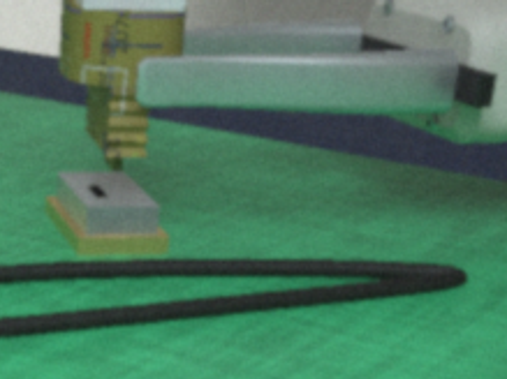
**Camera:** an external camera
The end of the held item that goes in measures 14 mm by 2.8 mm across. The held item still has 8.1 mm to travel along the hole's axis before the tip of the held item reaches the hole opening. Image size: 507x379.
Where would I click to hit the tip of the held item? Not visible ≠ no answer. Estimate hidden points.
(113, 166)

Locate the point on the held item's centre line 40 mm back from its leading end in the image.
(121, 26)

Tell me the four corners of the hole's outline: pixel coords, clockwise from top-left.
(85, 185), (98, 185), (110, 198), (97, 198)

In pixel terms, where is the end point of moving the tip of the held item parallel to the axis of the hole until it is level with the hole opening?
(111, 193)

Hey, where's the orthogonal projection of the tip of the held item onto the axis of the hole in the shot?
(99, 164)

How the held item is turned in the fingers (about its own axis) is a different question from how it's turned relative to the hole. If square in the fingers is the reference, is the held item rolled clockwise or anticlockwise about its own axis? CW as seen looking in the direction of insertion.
Clockwise

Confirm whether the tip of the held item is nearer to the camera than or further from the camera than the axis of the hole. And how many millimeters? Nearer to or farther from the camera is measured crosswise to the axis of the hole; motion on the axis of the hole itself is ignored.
Unclear from this view: probably between 4.0 mm nearer and 8.0 mm further. I'd look again from closer, or from another side.
